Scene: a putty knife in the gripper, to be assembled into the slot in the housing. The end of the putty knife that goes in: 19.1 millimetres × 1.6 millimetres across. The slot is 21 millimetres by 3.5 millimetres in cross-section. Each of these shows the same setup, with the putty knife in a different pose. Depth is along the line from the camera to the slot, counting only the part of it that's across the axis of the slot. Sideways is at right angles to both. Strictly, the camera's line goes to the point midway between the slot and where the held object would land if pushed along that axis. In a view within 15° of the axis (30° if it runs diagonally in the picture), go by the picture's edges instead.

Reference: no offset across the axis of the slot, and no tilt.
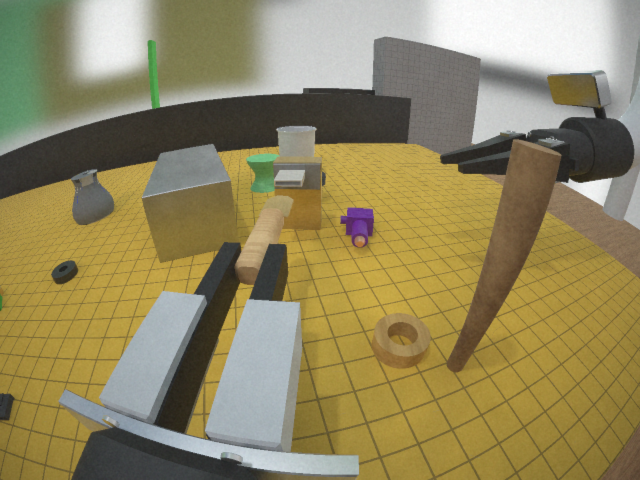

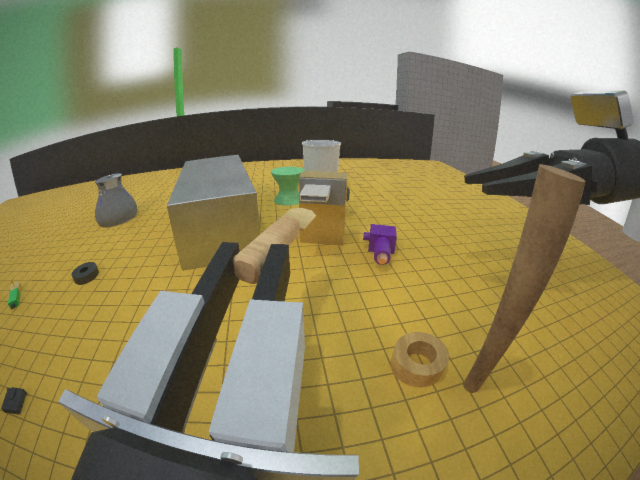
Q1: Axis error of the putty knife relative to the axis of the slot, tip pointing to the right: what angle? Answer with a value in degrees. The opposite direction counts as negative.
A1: +9
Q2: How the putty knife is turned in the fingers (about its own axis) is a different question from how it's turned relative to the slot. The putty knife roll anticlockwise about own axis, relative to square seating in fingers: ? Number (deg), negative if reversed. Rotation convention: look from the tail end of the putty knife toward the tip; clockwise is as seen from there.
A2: -10
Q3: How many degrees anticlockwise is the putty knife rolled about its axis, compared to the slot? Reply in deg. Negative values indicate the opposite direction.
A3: -10

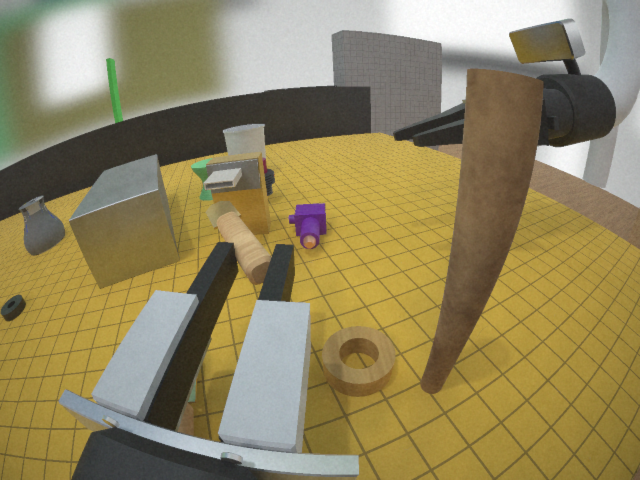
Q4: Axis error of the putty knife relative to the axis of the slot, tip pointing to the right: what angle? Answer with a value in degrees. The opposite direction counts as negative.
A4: -28
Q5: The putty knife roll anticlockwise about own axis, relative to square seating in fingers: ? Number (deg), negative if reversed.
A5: +12
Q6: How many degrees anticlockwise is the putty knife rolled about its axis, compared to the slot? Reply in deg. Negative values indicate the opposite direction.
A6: +9

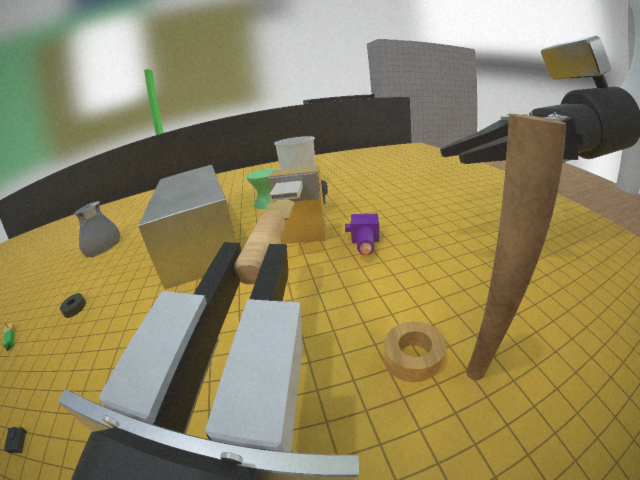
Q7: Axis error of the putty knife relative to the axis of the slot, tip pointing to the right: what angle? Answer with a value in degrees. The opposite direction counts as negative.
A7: 0
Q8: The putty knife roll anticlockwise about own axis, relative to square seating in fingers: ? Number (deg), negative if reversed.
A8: +6
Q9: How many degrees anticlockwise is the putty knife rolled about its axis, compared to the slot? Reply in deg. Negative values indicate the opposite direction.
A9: -1

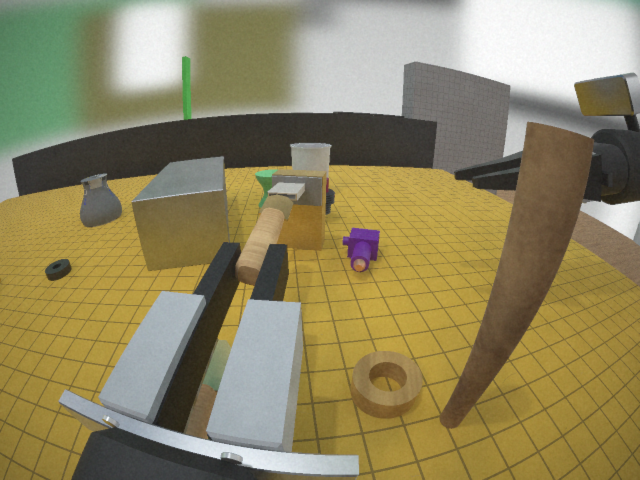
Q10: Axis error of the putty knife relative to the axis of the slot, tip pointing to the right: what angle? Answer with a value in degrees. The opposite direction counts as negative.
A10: -6
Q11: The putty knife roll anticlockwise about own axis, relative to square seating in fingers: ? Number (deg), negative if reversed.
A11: -14
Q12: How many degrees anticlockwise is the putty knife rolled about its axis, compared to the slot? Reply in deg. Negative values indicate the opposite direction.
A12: -14

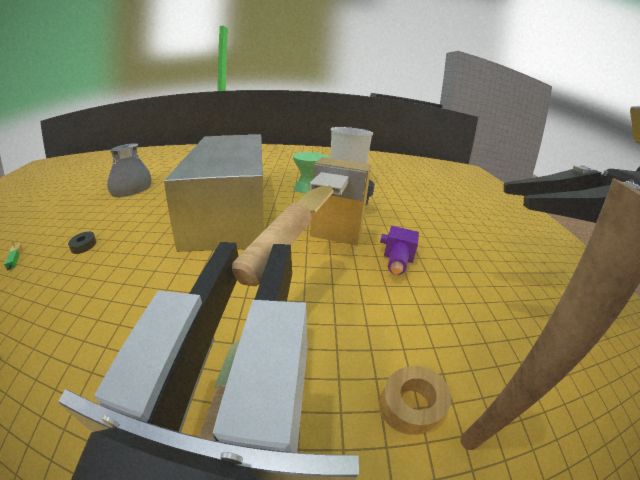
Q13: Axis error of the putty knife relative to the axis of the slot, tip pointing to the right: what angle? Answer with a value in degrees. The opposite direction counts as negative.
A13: +9
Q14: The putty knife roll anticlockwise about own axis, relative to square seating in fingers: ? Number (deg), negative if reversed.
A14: +17
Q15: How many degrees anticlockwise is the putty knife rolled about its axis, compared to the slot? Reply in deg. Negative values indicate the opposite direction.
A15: +18

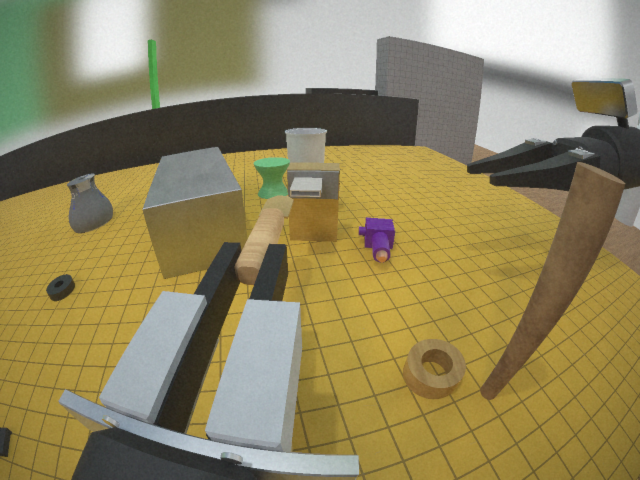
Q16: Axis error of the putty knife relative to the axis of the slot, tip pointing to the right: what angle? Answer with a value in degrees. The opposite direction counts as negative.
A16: 0
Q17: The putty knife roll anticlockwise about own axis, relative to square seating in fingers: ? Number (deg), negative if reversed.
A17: 0
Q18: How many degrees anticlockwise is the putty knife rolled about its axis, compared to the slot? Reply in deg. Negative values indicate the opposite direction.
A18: 0
